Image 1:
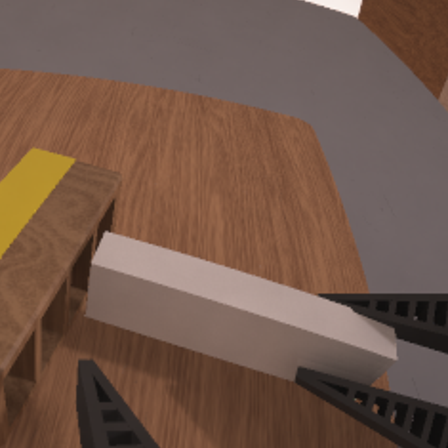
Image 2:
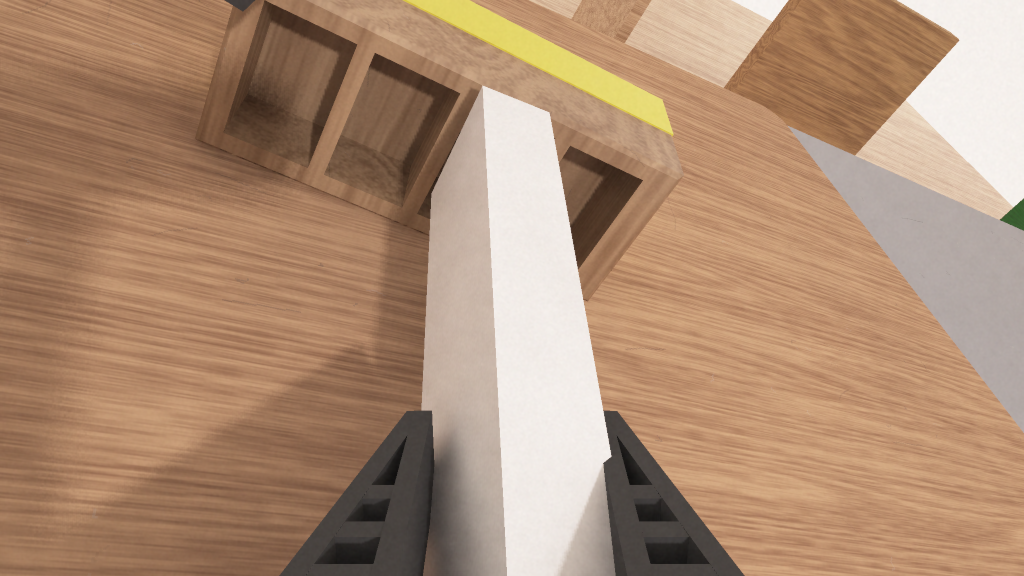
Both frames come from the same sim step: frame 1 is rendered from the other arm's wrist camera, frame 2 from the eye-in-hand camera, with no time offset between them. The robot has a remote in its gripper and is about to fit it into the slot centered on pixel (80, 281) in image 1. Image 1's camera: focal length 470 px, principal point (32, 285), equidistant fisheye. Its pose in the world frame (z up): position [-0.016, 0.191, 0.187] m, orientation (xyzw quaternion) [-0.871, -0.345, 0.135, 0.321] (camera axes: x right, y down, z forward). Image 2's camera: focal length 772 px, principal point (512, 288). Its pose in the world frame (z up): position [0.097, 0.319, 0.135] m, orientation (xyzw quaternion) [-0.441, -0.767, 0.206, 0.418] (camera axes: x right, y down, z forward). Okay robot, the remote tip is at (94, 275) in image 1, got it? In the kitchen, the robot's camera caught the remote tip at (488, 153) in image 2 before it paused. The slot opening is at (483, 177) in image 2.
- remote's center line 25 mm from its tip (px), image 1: (150, 292)
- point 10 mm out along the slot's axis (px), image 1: (101, 288)
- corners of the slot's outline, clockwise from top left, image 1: (94, 231), (87, 291), (67, 327), (72, 267)
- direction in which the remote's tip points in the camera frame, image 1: [-0.92, -0.29, 0.26]
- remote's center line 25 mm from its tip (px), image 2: (491, 207)
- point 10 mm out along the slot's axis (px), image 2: (482, 196)
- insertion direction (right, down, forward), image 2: [0.01, -0.63, 0.77]
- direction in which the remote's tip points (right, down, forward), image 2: [-0.05, -0.66, 0.75]
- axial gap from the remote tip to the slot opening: 7.4 mm
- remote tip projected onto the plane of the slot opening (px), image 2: (489, 140)
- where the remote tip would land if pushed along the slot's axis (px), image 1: (78, 269)

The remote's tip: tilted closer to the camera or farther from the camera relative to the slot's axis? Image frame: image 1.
closer

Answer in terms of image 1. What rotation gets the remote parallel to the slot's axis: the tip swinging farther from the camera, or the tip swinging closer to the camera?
farther

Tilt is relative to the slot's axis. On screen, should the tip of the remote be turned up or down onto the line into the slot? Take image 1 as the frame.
up

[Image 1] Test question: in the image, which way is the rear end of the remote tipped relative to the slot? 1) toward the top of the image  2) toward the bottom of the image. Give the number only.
1

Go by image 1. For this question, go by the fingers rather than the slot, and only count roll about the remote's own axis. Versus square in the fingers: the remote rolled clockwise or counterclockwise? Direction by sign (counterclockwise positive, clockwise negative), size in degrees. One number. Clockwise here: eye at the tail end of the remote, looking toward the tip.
-25

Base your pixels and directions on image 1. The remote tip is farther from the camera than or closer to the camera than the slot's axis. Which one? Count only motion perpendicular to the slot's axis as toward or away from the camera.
closer

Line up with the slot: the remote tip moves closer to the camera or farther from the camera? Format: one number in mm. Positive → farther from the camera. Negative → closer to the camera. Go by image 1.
11.1

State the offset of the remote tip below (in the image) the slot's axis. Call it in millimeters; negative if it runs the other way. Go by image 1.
-4.5

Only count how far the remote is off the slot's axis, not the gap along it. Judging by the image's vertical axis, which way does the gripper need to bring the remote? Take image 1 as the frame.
Down

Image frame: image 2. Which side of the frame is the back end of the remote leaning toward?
Right

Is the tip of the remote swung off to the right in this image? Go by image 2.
No.
